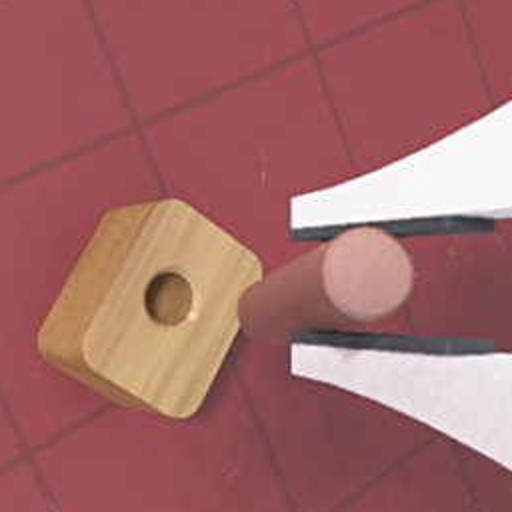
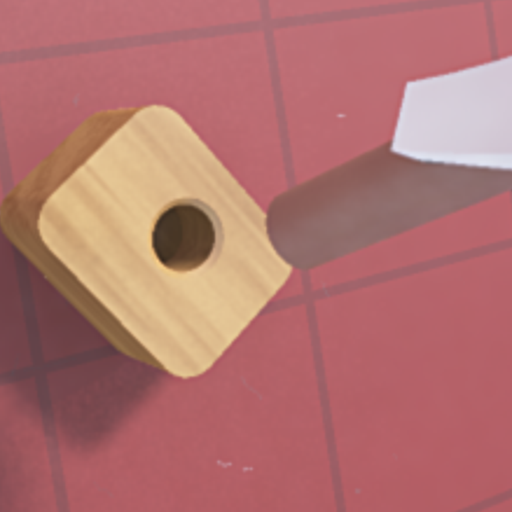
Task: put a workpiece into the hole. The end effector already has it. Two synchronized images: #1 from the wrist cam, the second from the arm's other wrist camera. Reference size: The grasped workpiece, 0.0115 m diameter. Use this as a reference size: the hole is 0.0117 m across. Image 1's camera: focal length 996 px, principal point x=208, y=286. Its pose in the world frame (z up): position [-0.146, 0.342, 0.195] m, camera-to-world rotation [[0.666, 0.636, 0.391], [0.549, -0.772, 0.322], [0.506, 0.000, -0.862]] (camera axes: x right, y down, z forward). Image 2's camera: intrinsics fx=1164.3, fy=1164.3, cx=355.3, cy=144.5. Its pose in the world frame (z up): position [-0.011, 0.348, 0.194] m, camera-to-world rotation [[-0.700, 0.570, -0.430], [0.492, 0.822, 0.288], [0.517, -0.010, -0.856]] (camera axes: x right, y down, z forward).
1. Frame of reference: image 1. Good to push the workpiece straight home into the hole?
No. Tilt the workpiece's tail end 6° toward the bottom of the picture and 21° further from the camera, pivoting on its tip. Shift the workpiece 2 mm toward the top of the picture and 3 mm further from the camera. Then push it straight in.
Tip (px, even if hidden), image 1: x=268, y=312
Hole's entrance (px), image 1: x=172, y=298
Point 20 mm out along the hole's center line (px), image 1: x=220, y=300
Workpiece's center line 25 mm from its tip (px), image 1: x=305, y=298
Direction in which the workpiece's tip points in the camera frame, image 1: [-0.16, 0.11, 0.98]
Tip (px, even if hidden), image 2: x=295, y=231
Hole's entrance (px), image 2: x=186, y=238
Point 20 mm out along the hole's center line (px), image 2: x=236, y=246
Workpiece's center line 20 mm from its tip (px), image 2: x=391, y=189
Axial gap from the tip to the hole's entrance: 41 mm
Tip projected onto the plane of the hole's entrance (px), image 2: x=181, y=218
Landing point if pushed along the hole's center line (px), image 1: x=159, y=307
